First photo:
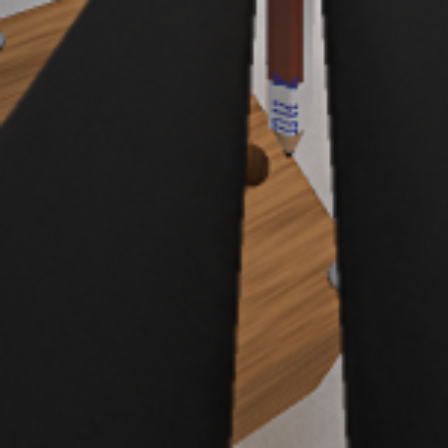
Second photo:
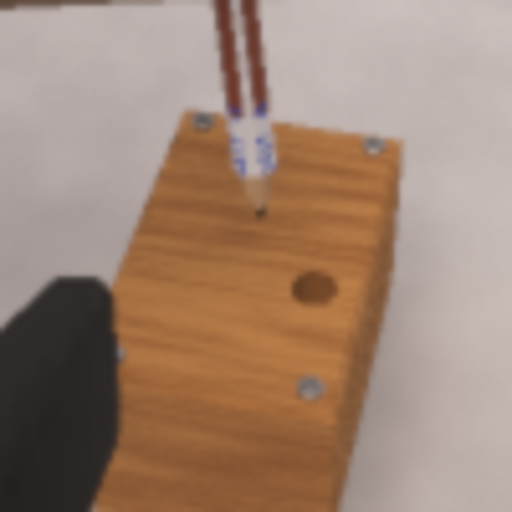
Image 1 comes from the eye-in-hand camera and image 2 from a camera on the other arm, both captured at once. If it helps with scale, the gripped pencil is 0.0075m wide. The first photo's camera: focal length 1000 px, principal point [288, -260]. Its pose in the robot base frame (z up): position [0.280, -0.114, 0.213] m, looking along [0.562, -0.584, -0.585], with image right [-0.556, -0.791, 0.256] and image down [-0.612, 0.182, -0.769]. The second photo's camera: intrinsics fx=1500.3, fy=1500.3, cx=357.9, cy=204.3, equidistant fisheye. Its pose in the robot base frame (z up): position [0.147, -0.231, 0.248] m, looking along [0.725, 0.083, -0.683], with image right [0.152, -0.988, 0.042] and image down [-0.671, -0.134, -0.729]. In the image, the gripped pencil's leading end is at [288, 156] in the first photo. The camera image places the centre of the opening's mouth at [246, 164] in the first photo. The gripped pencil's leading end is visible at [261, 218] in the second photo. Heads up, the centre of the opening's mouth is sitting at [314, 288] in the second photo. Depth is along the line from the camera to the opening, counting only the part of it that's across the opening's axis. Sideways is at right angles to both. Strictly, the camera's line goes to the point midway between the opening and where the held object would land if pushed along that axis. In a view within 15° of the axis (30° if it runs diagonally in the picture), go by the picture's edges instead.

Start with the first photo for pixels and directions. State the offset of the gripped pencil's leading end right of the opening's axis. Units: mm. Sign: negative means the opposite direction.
5.8

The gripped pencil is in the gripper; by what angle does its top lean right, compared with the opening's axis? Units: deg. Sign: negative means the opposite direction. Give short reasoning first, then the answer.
Bottom at [288, 156]
30 mm back along its center line: [288, 21]
If it were straight, that would be at [344, 42]
The difference has a component of 59.1 px left
At about 7.26 px/mm, that's 59.1 / 7.26 = 8.1 mm
Its top leans asin(8.1 / 30) = 16° that way, so its bottom points right
So: -16

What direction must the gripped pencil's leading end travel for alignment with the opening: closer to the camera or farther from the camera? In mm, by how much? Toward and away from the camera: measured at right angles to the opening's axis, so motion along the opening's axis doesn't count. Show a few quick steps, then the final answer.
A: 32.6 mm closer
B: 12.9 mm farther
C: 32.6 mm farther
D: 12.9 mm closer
The first photo: bottom at [288, 156], opening at [246, 164]
The second photo: bottom at [261, 218], opening at [314, 288]
Let g be the gap along the axis, d the offset away from the first photo's camera, and s the offset to the right in the first photo
s ≈ 5.8 mm
In the first photo it looks 3.8 mm out along the axis: 0.53 g + 0.85 d - 0.02 s = 3.8
In the second photo it looks -9.4 mm across the axis (right is positive): 0.91 d + 0.41 s = -9.4
Solving: g = 28.1 mm, d = -12.9 mm
So: B

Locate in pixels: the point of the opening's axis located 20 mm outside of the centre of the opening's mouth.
[273, 103]

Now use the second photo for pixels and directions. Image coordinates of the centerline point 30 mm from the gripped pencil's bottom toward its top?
[241, 56]

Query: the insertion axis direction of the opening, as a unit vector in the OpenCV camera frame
[-0.04, 0.73, 0.68]

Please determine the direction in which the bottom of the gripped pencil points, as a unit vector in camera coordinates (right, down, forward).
[0.08, 0.87, 0.48]

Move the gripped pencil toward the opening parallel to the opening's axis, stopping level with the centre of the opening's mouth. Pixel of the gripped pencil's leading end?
[262, 328]

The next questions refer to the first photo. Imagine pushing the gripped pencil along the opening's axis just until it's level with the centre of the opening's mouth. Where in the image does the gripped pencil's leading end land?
[247, 242]

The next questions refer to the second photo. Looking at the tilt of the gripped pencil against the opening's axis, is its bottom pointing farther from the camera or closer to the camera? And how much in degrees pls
closer, 14°
